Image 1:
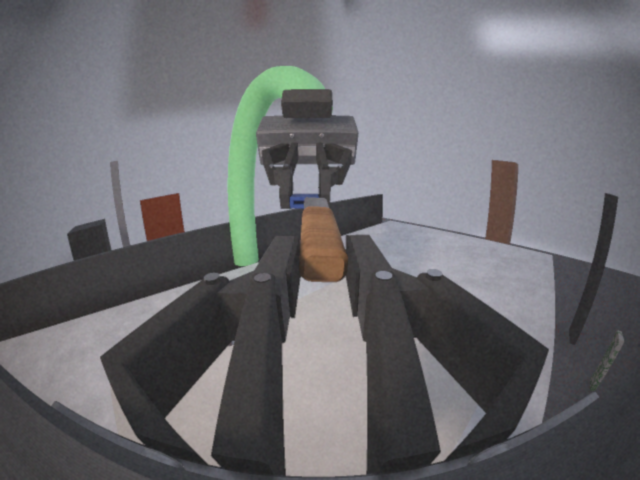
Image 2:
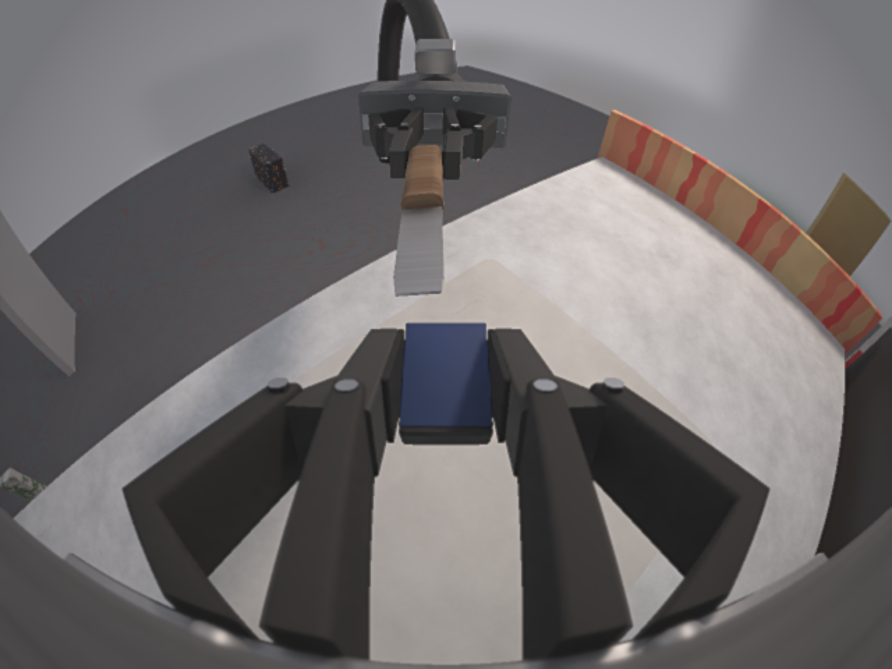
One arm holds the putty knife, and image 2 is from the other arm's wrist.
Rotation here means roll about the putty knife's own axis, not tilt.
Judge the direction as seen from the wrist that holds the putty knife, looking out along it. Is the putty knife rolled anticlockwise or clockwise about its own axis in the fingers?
clockwise
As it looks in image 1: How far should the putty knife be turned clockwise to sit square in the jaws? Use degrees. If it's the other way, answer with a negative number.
-5.4
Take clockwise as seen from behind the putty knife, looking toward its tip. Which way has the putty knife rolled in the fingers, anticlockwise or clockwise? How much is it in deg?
clockwise, 5.4°
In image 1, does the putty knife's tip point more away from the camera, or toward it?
away
